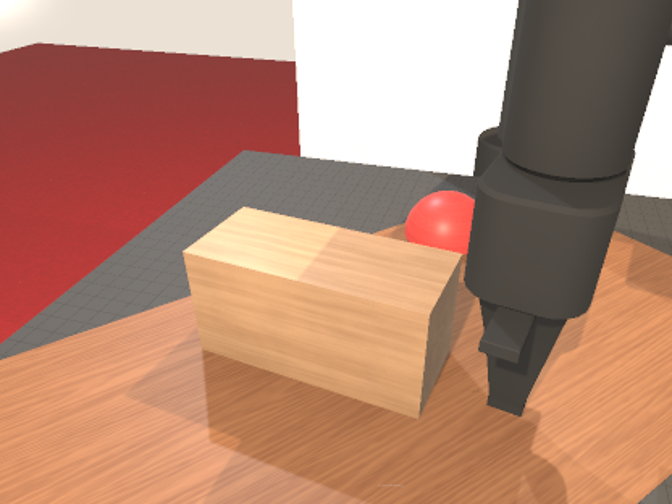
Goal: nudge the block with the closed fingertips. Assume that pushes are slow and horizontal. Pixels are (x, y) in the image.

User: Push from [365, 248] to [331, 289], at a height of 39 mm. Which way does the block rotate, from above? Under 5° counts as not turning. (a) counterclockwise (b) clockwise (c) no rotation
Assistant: c
